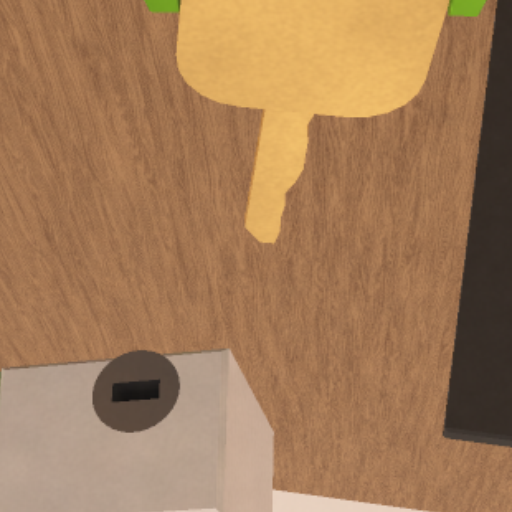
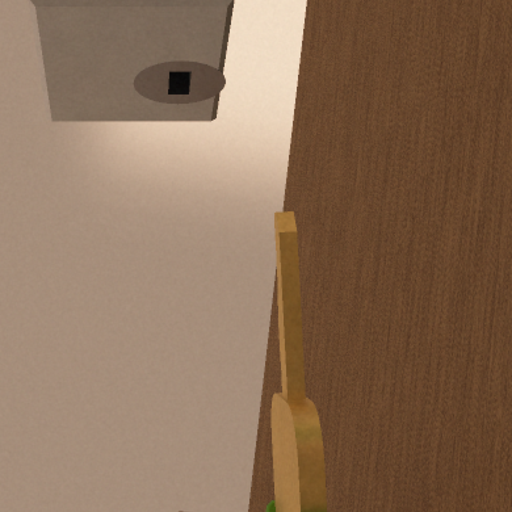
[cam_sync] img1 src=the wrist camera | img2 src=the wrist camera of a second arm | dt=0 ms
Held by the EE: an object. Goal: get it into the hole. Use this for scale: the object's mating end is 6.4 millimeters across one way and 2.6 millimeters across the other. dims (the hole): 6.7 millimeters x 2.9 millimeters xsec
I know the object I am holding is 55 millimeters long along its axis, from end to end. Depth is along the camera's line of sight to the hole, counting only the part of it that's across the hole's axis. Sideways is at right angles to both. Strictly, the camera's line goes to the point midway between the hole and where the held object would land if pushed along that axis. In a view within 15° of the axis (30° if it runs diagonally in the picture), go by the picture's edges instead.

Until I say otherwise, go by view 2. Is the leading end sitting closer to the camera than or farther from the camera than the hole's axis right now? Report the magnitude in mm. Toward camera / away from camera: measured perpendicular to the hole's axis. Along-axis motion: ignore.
21.8 mm farther
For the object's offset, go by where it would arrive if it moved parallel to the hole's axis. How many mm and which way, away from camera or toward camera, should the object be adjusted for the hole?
21.8 mm toward the camera.
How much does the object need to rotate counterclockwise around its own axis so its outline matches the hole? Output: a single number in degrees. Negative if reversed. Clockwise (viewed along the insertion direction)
0
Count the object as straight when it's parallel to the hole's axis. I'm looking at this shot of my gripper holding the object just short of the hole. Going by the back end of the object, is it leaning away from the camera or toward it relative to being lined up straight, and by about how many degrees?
Away from the camera, 19°
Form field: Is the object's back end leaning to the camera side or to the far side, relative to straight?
The back end leans 19° to the far side.
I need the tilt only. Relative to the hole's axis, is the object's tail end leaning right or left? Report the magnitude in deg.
1° right
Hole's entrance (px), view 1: (135, 391)
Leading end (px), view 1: (267, 234)
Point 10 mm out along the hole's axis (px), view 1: (113, 357)
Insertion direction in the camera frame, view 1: [0.20, 0.43, 0.88]
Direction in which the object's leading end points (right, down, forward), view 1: [-0.13, 0.48, 0.87]
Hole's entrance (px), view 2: (179, 83)
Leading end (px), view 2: (283, 212)
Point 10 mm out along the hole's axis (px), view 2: (180, 151)
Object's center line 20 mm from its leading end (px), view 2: (290, 347)
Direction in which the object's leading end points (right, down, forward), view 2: [-0.05, -1.00, -0.01]
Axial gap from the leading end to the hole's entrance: 10.7 mm
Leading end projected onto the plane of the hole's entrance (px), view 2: (281, 145)
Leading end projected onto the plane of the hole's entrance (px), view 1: (284, 274)
